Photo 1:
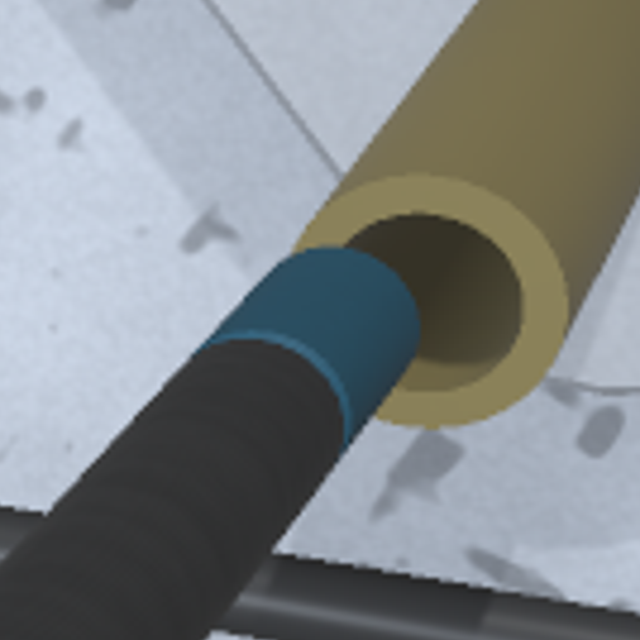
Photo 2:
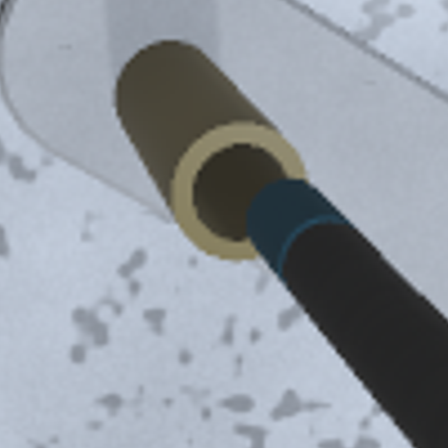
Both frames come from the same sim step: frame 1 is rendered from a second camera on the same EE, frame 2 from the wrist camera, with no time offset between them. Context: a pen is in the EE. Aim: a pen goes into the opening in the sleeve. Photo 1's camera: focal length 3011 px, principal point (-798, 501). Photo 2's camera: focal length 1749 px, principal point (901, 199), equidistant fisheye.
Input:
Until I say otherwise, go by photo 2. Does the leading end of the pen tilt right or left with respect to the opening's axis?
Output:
left
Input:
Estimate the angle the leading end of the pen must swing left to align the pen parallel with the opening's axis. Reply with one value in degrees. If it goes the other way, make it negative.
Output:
-2
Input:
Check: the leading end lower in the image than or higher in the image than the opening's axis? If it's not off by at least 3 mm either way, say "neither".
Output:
neither
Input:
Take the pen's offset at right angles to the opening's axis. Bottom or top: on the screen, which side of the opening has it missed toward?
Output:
bottom
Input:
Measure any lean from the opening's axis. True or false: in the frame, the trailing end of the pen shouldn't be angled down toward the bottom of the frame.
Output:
True
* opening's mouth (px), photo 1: (421, 303)
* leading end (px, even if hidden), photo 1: (339, 318)
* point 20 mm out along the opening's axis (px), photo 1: (314, 474)
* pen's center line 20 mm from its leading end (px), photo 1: (205, 479)
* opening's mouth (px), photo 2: (240, 192)
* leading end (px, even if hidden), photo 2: (284, 216)
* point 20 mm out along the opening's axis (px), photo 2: (289, 257)
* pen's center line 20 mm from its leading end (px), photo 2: (351, 292)
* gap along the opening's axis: 6.4 mm
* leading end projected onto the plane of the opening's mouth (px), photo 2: (269, 197)
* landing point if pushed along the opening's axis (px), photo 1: (372, 269)
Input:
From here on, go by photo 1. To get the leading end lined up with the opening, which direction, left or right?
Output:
right
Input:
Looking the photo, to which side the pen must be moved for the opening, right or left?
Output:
Right
